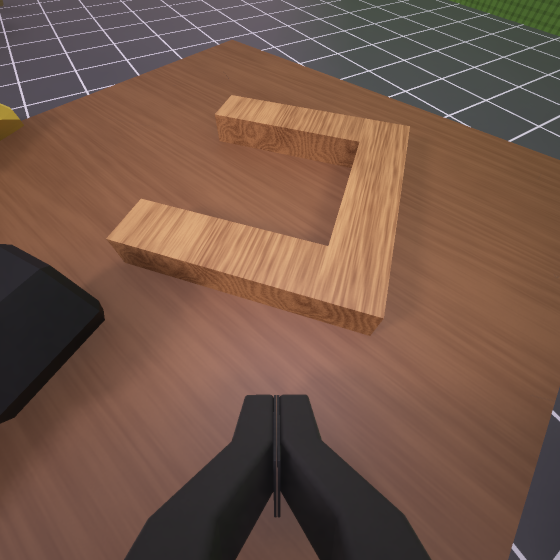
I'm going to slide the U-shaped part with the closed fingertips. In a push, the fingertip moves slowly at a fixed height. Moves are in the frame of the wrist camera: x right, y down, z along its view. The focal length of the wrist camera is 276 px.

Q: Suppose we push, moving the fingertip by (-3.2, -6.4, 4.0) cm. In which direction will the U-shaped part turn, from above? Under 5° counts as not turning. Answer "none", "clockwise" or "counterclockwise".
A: clockwise
